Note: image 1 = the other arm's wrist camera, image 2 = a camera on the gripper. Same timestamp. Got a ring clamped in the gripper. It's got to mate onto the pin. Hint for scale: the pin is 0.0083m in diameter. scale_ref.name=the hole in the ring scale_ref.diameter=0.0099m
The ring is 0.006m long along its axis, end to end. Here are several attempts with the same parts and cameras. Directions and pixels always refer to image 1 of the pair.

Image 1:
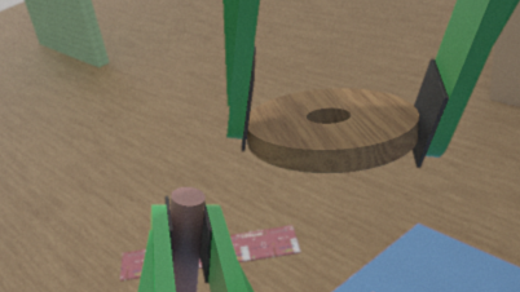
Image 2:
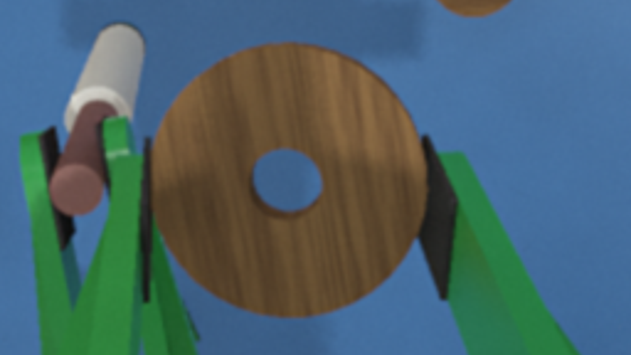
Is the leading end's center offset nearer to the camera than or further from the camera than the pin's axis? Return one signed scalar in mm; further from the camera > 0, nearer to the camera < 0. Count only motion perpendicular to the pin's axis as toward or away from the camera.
8.8
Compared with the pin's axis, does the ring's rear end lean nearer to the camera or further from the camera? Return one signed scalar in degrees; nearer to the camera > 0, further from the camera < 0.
-4
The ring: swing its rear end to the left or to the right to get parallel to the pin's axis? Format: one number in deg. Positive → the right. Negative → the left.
10
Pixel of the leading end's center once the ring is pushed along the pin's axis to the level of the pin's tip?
(317, 194)

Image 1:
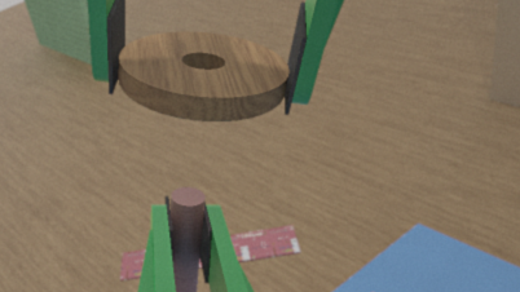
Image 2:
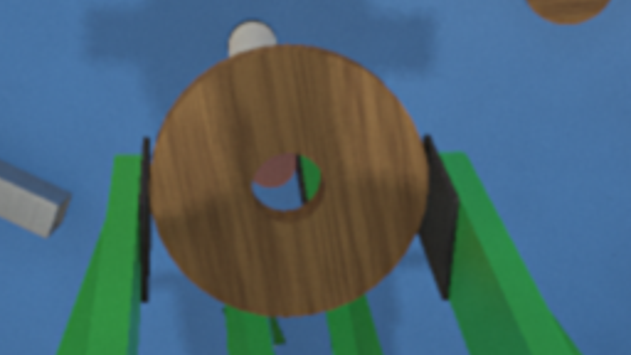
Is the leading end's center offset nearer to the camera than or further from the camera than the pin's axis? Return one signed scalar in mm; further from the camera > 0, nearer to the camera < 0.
5.4
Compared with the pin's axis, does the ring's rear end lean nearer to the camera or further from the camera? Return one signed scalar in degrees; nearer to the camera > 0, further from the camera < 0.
1
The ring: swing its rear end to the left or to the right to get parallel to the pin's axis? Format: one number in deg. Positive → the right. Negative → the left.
-2
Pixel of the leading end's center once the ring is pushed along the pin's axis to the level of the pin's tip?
(193, 184)

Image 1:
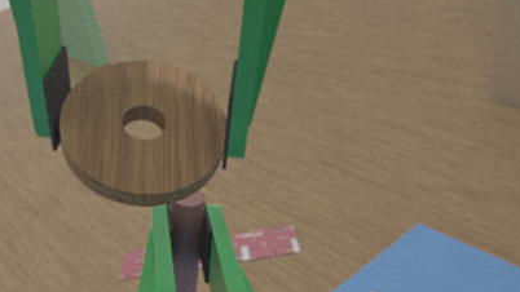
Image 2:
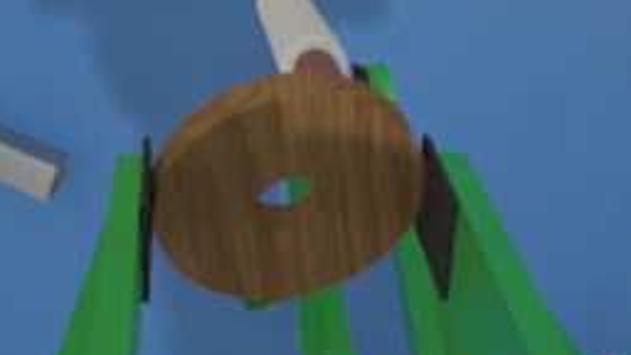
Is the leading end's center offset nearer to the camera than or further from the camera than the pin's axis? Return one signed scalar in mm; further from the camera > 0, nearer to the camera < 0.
0.1
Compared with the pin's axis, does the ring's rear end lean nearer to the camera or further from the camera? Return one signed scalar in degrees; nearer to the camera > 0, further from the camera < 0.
25
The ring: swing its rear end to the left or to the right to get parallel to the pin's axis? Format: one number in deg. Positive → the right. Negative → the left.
-5
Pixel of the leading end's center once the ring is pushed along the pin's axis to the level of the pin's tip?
(141, 193)
